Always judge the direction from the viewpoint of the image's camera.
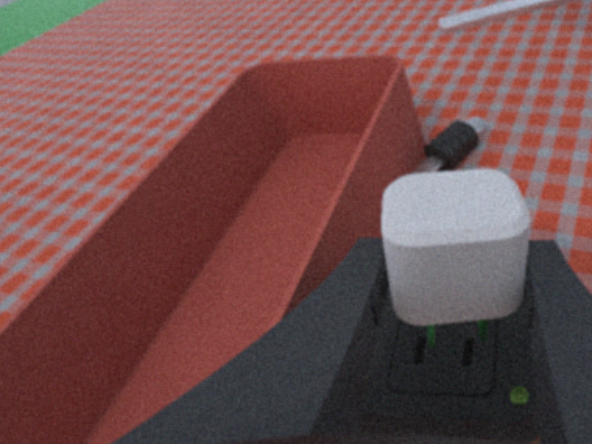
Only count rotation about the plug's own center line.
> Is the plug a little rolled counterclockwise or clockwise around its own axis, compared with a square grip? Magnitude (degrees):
9 degrees counterclockwise
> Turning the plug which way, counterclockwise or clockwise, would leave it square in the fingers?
clockwise
